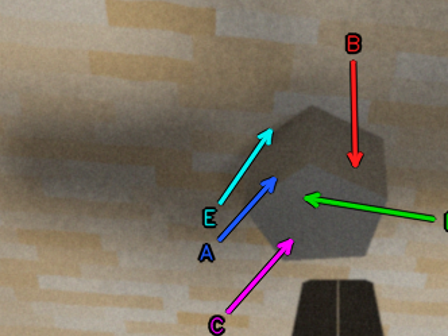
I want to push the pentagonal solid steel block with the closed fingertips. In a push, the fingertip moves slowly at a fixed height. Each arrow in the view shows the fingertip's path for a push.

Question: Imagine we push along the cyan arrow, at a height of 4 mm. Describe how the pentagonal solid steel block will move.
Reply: It slides, and turns clockwise by about 40° (seen from above).
